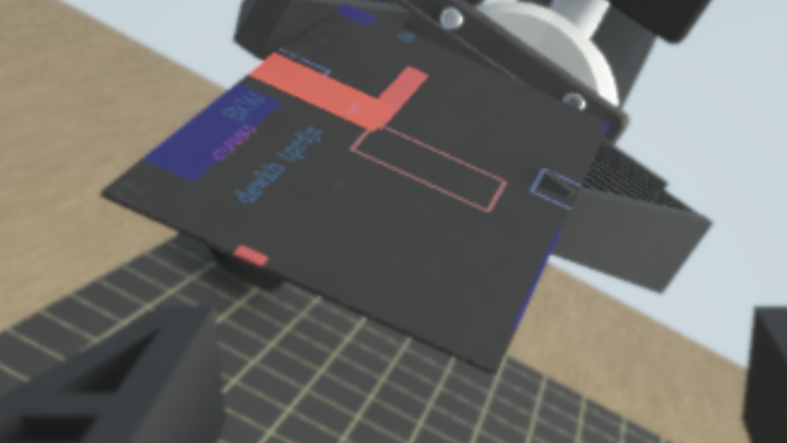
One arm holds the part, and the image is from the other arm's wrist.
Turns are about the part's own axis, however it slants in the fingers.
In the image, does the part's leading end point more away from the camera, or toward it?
Toward
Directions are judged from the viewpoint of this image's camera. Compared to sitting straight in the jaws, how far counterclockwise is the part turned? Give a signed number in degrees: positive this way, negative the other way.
9
